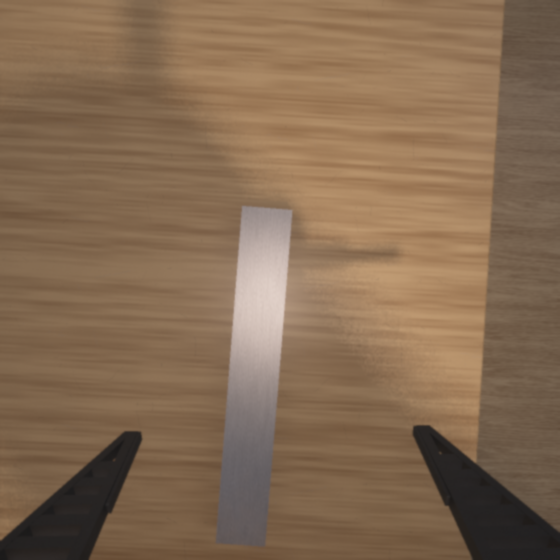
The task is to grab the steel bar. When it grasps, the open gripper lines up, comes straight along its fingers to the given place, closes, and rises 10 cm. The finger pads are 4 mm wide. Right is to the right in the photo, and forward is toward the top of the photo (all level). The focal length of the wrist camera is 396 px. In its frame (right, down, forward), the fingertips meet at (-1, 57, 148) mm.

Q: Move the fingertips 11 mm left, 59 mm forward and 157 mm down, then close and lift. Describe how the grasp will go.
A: It swings in the fingers, since they grip too far from its center of mass.

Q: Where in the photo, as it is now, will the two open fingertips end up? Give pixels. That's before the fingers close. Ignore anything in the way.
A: (196, 275) and (328, 273)

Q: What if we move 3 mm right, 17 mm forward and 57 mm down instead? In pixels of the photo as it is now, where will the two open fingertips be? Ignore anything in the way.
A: (186, 357) and (380, 353)
